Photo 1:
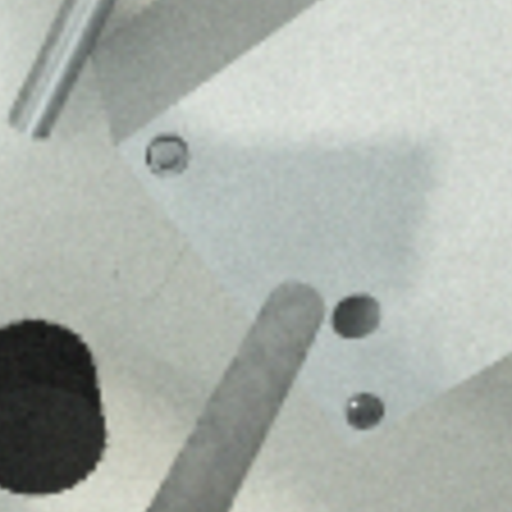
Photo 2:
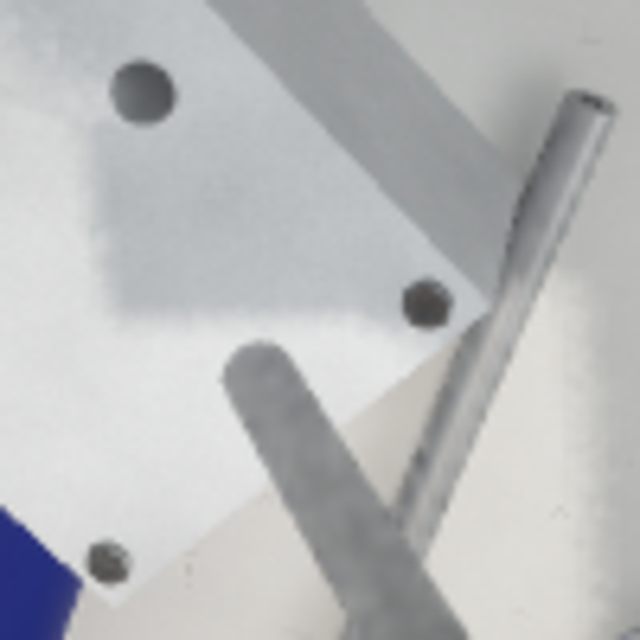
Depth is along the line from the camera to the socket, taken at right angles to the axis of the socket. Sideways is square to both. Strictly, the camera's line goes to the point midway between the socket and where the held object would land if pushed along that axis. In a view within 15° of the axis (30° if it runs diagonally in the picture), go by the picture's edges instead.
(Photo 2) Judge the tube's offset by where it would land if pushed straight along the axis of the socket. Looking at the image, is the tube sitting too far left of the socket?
No
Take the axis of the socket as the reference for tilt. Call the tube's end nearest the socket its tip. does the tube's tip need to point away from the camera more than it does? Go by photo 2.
no
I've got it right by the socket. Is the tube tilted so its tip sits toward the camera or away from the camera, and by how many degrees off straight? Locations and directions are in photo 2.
Tip away from the camera, 16°
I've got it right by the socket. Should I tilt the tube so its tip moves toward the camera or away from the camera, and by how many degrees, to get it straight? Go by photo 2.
Tip toward the camera, 16°
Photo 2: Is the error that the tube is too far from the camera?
Yes
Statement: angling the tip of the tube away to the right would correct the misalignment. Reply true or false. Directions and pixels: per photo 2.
true
